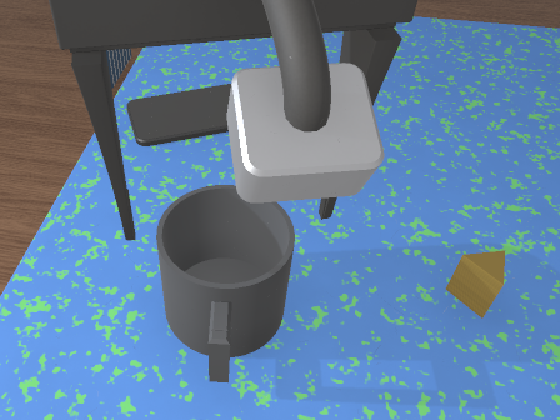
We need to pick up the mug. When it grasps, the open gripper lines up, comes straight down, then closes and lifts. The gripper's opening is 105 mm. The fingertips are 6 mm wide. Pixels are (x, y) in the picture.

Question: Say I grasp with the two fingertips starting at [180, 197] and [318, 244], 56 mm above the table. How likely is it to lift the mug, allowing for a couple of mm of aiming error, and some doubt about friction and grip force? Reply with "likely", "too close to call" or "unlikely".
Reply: unlikely
